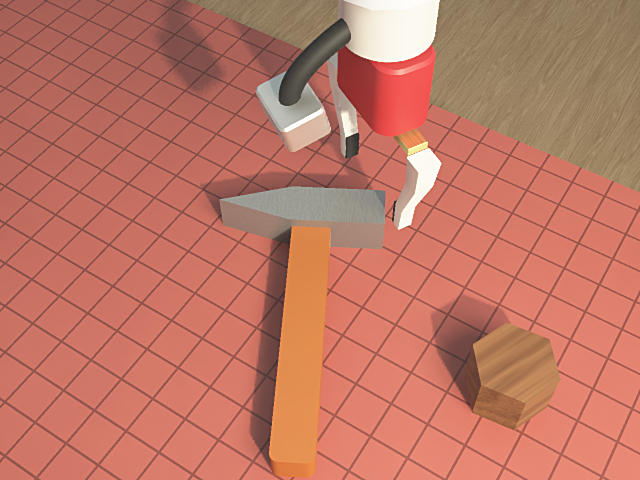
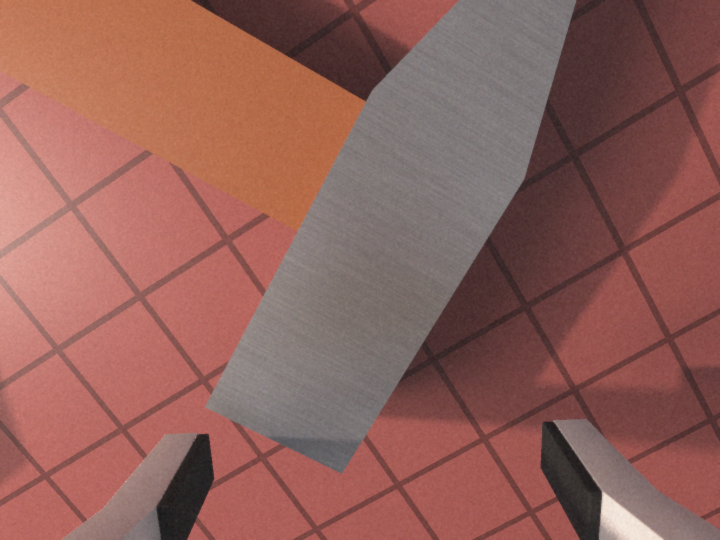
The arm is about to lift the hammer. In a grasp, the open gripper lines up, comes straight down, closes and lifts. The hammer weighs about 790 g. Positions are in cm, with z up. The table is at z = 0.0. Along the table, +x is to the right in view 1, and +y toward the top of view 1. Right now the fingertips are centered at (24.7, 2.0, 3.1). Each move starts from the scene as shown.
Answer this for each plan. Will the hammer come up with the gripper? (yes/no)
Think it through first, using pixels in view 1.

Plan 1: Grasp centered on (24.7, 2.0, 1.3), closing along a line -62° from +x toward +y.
Open fingertips: (351, 172) and (396, 233)
Their height above the table: 1.3 cm
Way in: clear.
The fingers overlap it by 1.8 cm from their tips.
They meet a corner or a slope.
That's too steep for friction to hold.
Answer: no

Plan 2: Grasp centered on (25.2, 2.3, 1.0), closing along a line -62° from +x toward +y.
Open fingertips: (357, 171) and (402, 232)
Their height above the table: 1.0 cm
Way in: clear.
The fingers overlap it by 2.1 cm from their tips.
They meet a corner or a slope.
That's too steep for friction to hold.
Answer: no
